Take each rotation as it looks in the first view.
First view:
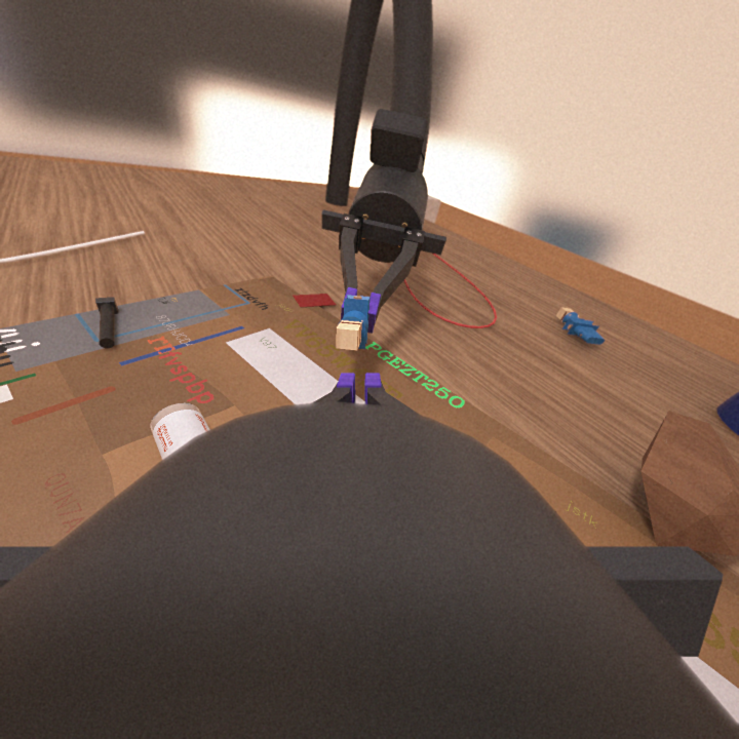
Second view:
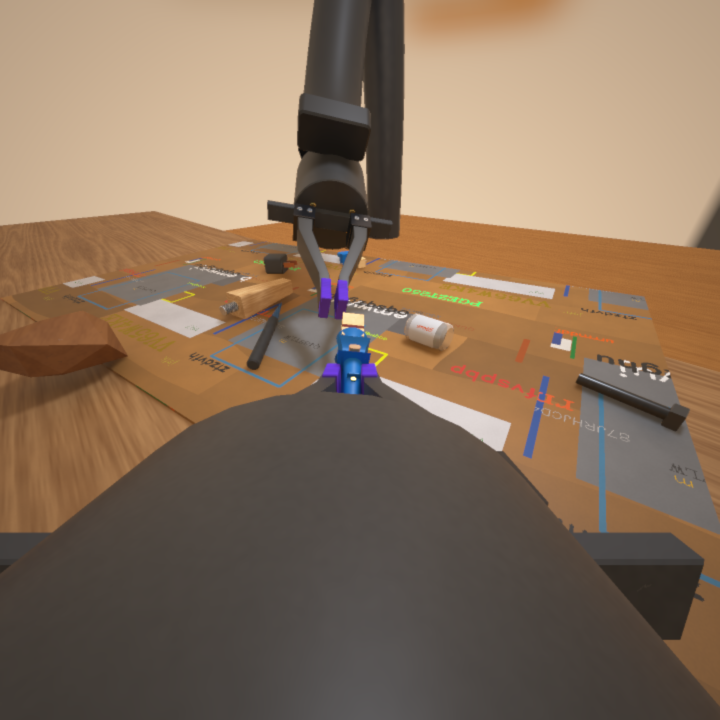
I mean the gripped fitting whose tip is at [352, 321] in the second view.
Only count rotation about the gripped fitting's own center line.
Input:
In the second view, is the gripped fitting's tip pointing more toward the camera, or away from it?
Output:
Away

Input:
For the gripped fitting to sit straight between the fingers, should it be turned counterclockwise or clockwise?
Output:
Clockwise

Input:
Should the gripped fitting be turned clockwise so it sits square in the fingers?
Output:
Yes
